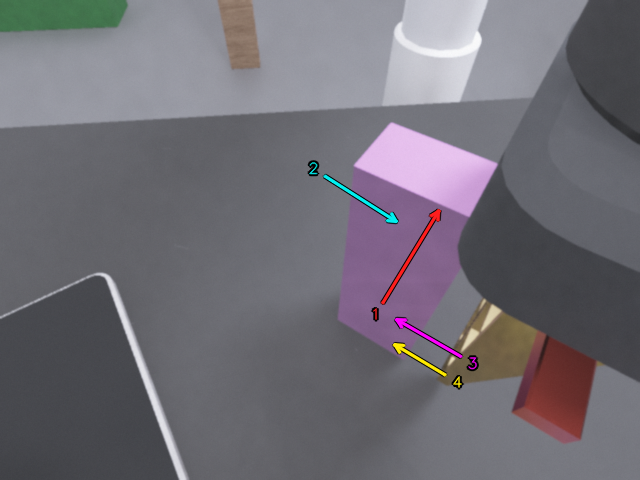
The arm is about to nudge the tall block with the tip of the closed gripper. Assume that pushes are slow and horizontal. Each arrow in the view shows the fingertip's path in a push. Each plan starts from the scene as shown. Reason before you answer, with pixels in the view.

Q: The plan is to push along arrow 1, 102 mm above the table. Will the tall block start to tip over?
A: Center of mass: (399, 267)
Path: (382, 302) to (438, 211)
The push is 102 mm up, and the edge of the base is 14 mm past the center of mass.
Tipping takes table friction over about 0.1, and most tables have more.
Answer: Yes.

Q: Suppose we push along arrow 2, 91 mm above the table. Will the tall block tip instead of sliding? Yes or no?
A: Center of mass: (399, 267)
Path: (325, 176) to (396, 221)
The push is 91 mm up, and the edge of the base is 22 mm past the center of mass.
Tipping takes table friction over about 0.2, and most tables have more.
Answer: Yes
